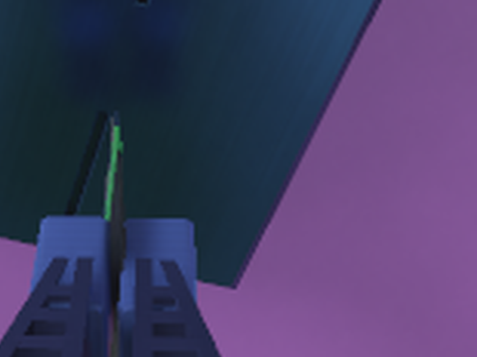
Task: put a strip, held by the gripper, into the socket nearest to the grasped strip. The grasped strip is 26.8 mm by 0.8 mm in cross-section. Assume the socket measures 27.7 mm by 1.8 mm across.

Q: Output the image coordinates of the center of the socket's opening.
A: (83, 176)

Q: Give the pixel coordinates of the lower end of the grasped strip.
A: (109, 176)

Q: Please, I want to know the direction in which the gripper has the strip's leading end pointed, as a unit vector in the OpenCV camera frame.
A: [-0.05, -0.64, 0.77]

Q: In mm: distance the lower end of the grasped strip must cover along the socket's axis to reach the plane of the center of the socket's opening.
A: 5.4 mm

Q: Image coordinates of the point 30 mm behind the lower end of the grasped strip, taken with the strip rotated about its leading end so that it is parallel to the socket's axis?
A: (104, 305)

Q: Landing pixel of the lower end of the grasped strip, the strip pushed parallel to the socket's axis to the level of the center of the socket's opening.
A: (110, 156)

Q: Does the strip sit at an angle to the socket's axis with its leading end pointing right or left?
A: Left

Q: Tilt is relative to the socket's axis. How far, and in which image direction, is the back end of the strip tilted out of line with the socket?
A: 3° to the right

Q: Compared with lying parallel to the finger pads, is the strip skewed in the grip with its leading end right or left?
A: Left

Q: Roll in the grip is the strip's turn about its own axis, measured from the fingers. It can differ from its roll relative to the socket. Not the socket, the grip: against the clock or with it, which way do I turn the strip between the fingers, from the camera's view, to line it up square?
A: against

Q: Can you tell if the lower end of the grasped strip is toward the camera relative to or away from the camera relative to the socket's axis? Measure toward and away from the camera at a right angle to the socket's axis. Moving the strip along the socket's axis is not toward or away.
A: Toward

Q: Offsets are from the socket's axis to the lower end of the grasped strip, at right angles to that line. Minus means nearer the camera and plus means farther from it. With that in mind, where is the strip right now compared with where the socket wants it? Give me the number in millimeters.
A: -4.7 mm

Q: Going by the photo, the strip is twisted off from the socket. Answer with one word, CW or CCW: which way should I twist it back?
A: CW

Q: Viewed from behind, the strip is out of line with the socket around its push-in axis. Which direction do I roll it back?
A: Clockwise

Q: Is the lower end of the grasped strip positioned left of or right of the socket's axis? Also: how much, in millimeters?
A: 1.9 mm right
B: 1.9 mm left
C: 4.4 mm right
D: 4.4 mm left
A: C

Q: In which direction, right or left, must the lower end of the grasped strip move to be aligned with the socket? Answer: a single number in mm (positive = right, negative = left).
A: -4.4
